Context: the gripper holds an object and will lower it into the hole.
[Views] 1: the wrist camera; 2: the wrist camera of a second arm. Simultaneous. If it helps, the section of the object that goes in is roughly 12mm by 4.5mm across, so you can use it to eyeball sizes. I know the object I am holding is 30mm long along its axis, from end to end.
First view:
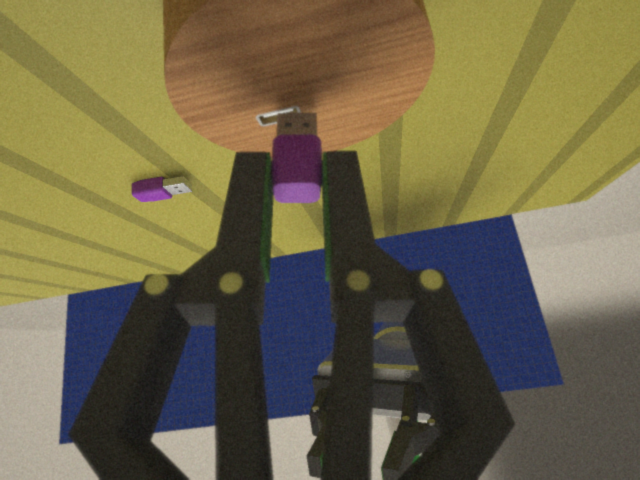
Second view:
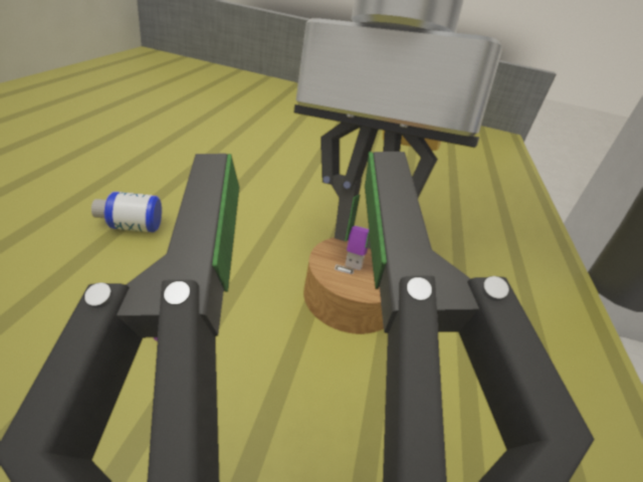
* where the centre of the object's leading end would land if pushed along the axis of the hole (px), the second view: (352, 270)
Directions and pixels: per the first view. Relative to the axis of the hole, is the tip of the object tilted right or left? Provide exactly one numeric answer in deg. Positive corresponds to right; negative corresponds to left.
6
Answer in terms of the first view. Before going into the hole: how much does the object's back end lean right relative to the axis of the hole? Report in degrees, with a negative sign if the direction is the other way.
-6
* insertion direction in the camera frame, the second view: [-0.16, 0.80, 0.58]
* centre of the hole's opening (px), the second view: (344, 269)
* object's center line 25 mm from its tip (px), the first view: (297, 180)
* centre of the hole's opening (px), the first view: (279, 116)
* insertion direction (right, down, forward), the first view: [-0.13, -0.95, 0.30]
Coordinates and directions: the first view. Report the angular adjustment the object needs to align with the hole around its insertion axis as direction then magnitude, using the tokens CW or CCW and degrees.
CCW 12
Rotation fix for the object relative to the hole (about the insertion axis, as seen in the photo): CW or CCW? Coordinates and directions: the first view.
CCW
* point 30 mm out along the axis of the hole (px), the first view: (289, 203)
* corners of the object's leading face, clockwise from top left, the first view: (277, 112), (316, 111), (316, 123), (278, 123)
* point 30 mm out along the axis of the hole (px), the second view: (352, 236)
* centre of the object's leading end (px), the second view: (353, 267)
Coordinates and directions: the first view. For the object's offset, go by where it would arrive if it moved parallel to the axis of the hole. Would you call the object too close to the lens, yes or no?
Yes
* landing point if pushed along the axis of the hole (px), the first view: (296, 109)
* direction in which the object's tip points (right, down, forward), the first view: [-0.02, -0.84, 0.54]
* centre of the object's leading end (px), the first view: (297, 117)
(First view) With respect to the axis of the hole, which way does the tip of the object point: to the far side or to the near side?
far side
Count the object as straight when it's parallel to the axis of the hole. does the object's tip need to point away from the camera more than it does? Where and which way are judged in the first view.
no
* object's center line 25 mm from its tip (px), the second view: (360, 235)
